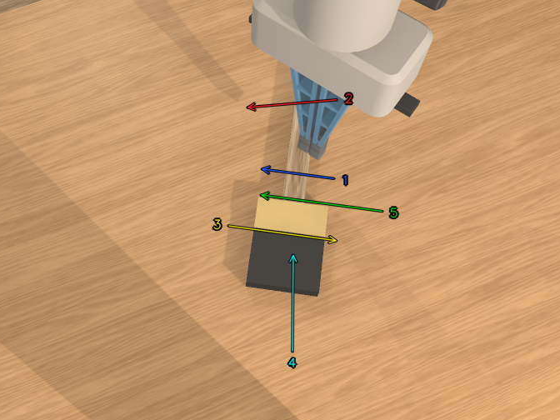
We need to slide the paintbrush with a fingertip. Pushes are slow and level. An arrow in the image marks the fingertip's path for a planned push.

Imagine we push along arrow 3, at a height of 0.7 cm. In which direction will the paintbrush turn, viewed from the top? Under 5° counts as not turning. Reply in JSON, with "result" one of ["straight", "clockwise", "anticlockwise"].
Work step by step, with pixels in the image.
The push goes from [228, 225] to [335, 240].
In the image, it goes mostly right.
The center of mass is at [292, 202].
The push's line passes below the center of mass.
Pushing right, below the center of mass, turns it counterclockwise.
Answer: {"result": "anticlockwise"}
